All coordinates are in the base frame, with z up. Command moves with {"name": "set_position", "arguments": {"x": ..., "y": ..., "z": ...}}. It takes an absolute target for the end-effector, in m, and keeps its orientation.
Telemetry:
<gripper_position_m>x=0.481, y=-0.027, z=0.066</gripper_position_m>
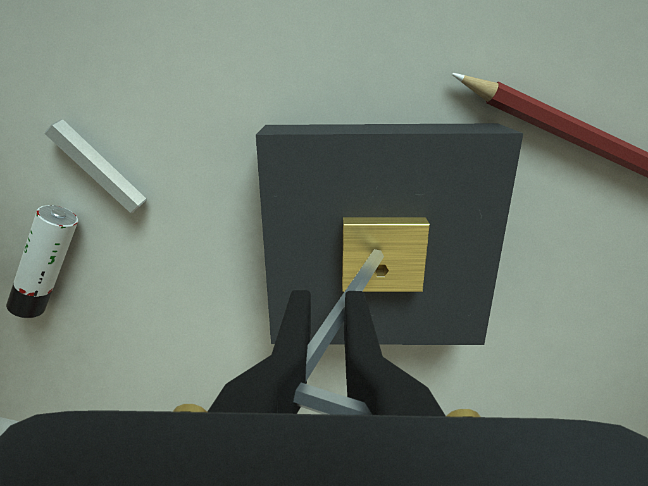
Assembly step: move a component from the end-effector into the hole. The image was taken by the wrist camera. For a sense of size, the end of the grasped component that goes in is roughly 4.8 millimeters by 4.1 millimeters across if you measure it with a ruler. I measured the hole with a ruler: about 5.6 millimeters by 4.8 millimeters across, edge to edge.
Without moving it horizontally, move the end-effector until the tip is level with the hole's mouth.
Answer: {"name": "set_position", "arguments": {"x": 0.481, "y": -0.027, "z": 0.064}}
